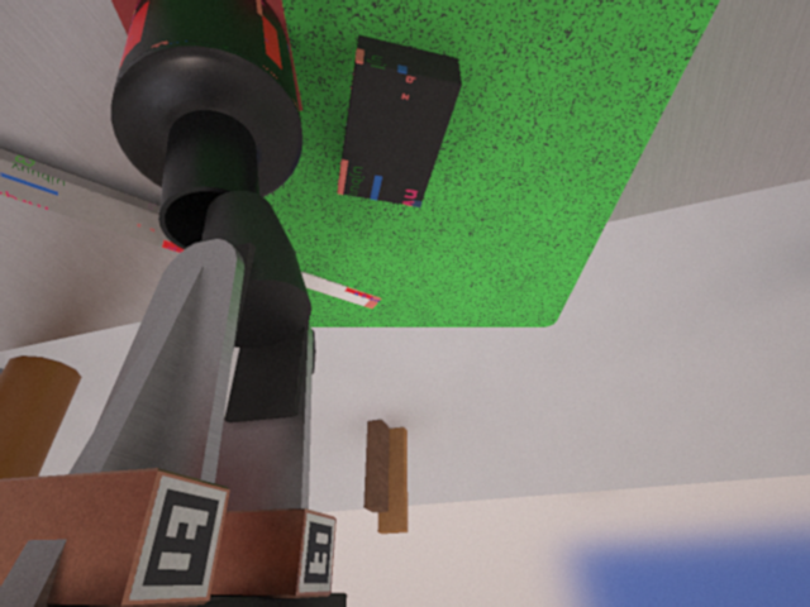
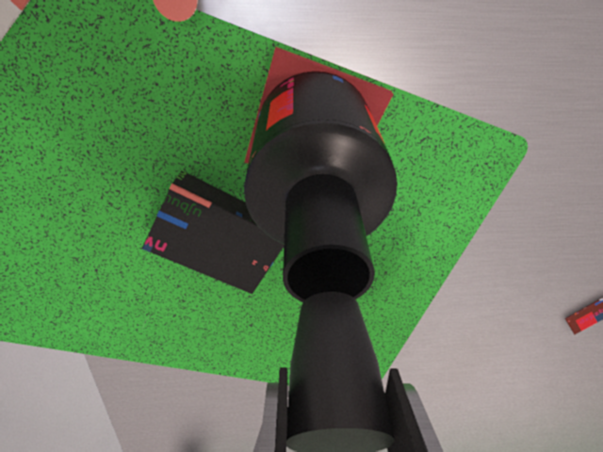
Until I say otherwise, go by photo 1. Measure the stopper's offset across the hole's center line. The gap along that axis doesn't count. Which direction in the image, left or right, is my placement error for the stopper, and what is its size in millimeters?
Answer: Right, 8.5 mm
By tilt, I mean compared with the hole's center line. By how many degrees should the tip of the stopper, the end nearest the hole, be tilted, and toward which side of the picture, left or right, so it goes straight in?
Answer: 5° to the right
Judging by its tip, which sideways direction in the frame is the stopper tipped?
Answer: Left
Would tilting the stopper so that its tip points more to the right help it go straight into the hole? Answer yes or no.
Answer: yes
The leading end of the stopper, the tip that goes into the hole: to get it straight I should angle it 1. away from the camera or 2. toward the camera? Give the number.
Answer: 2
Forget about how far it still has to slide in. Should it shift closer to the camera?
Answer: No
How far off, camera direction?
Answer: 7.1 mm too close to the camera.
